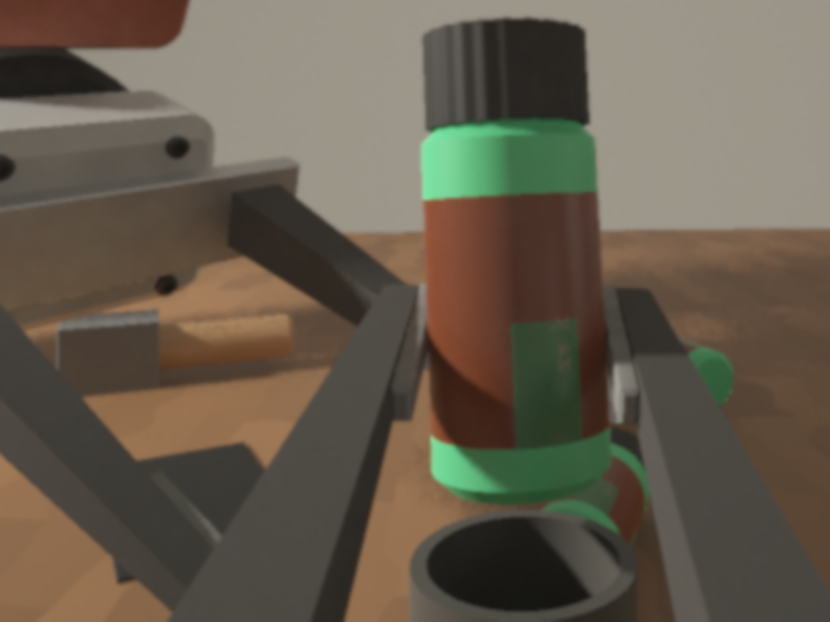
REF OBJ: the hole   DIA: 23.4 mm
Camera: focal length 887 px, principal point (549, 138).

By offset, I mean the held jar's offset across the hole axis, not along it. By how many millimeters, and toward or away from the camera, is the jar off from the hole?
3.9 mm away from the camera.

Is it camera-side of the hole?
No.

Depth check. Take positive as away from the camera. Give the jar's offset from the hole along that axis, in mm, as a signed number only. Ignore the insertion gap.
+3.9

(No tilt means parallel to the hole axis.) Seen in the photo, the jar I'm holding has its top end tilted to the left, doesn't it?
Yes

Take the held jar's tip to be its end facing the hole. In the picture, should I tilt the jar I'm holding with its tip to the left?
Yes

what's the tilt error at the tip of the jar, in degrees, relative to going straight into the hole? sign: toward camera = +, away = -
+6°

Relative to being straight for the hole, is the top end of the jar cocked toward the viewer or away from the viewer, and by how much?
Away from the viewer, 6°
